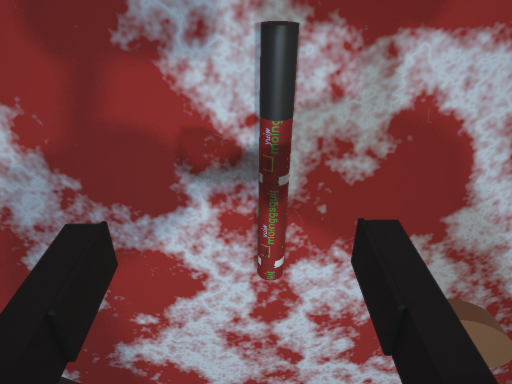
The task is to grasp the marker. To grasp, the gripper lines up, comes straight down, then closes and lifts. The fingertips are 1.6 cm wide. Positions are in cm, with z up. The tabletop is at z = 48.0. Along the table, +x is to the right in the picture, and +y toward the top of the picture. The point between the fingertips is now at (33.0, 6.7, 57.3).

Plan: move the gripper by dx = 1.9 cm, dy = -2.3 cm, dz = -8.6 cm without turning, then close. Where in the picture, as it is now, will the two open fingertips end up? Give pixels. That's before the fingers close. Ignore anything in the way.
(210, 173) and (341, 171)

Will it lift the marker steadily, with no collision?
Yes.

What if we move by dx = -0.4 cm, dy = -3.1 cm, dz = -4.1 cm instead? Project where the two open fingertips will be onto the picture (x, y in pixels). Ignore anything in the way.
(148, 238) and (310, 236)

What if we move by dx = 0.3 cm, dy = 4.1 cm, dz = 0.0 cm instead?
(90, 104) and (391, 101)

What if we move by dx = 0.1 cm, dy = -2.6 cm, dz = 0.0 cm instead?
(133, 306) and (346, 302)

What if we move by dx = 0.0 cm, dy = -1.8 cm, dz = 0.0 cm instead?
(125, 289) and (345, 285)
